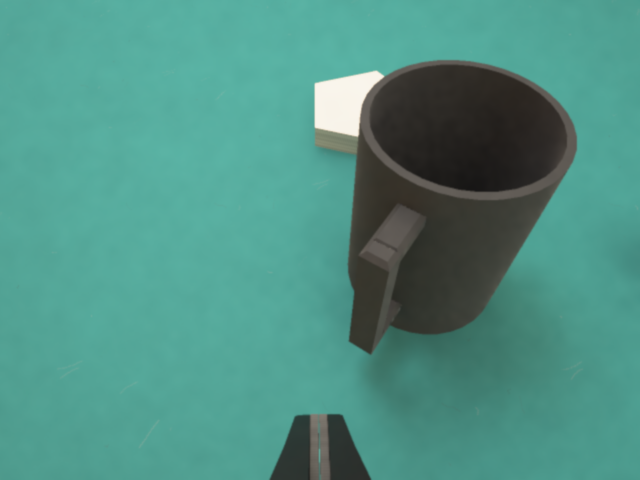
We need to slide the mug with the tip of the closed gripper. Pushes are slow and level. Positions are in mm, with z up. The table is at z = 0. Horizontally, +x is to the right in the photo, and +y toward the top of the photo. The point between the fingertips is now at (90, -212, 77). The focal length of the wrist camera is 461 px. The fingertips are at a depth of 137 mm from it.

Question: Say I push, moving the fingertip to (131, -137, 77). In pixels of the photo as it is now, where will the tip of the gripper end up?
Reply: (423, 220)

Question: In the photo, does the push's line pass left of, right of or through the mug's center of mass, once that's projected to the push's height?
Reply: Through it

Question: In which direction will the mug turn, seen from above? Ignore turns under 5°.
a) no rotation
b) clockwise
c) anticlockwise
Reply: a

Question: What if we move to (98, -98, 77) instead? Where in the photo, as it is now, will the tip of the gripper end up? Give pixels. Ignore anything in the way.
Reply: (336, 152)

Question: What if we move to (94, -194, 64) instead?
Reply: (329, 375)
